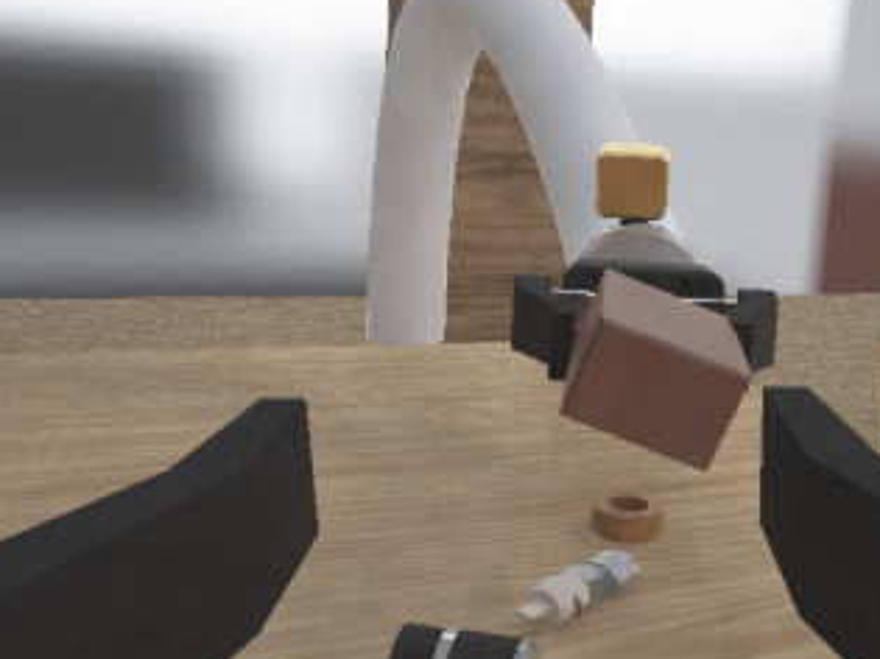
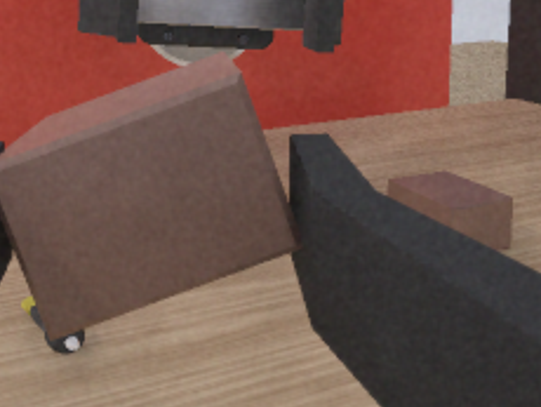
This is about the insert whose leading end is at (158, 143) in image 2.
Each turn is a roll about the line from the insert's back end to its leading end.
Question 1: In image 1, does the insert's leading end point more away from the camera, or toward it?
Toward
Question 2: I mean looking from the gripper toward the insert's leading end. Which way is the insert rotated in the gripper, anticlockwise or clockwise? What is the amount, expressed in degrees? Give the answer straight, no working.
19.2° anticlockwise
